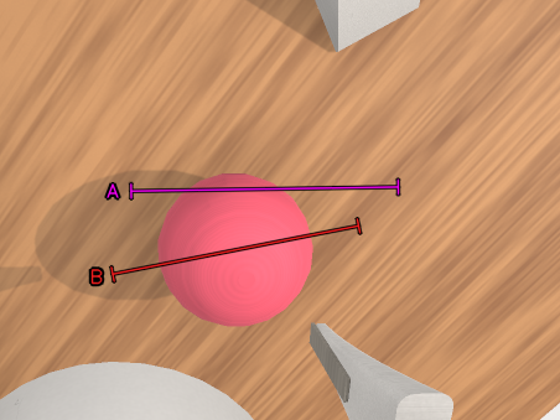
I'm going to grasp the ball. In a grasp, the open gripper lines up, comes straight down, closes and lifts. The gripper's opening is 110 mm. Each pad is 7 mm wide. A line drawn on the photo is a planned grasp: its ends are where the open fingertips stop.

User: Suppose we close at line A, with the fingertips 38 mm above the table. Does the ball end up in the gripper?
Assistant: No
